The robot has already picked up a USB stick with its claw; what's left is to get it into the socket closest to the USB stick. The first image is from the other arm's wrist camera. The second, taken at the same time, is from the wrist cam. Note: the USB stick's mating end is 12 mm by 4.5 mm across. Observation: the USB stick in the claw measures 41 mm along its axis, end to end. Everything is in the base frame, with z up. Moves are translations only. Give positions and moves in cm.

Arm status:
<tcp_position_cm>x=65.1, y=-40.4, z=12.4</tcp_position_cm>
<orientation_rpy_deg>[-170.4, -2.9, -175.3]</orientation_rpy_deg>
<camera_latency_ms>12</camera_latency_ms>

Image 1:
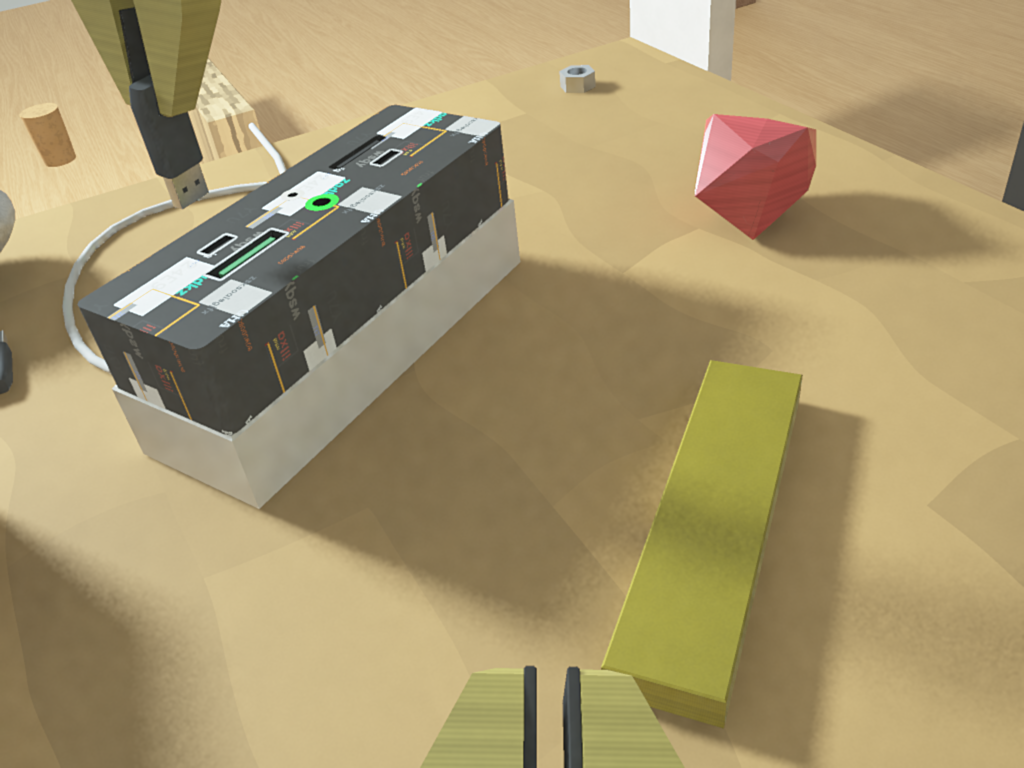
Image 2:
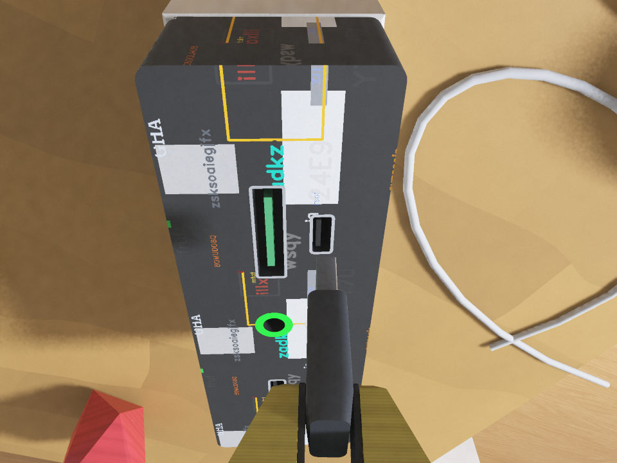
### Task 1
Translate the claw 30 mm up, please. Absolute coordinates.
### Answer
x=65.1, y=-40.4, z=15.4
